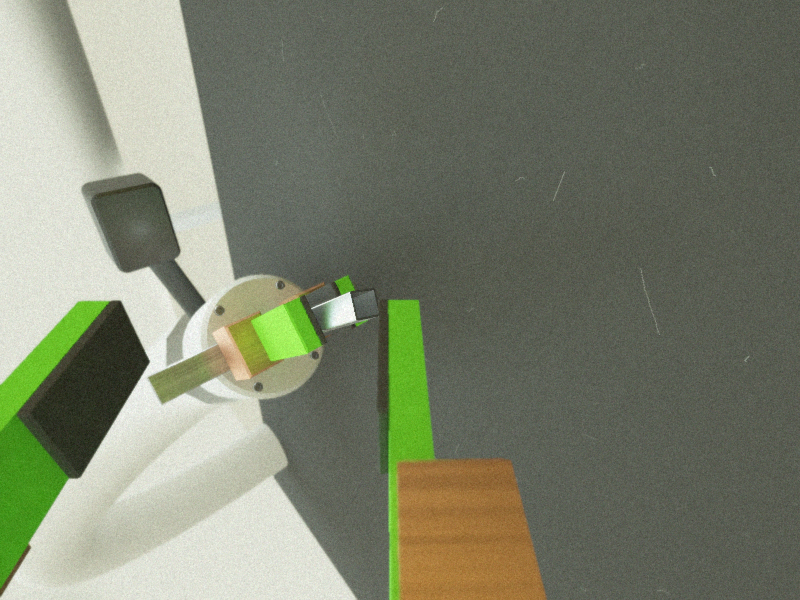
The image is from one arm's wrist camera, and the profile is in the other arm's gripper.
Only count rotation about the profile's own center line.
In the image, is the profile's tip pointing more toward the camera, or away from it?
Toward

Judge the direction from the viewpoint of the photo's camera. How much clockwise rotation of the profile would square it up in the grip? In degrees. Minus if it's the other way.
-15

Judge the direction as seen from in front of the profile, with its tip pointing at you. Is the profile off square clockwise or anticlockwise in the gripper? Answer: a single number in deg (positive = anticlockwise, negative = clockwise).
-15

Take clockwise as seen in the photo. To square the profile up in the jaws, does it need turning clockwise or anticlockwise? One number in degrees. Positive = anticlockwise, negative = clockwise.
15

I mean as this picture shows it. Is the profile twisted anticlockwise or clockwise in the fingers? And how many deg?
Clockwise, 15 degrees
